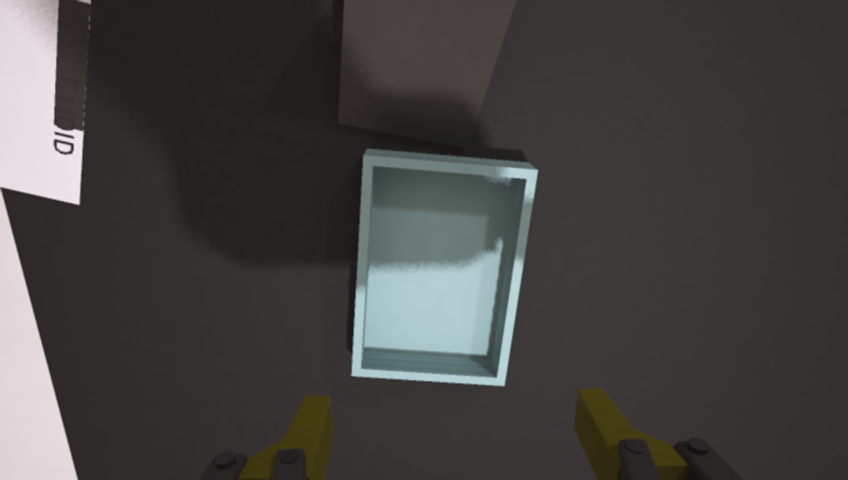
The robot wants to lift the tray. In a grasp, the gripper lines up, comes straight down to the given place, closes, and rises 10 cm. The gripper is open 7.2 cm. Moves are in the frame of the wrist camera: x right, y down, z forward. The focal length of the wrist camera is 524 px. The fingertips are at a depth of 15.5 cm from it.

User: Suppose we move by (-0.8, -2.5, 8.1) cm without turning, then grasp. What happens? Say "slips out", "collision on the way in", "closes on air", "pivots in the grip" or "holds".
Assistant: collision on the way in

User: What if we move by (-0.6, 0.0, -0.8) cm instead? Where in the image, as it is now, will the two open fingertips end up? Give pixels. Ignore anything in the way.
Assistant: (304, 425) and (561, 418)

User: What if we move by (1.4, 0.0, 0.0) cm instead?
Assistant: (380, 416) and (623, 409)
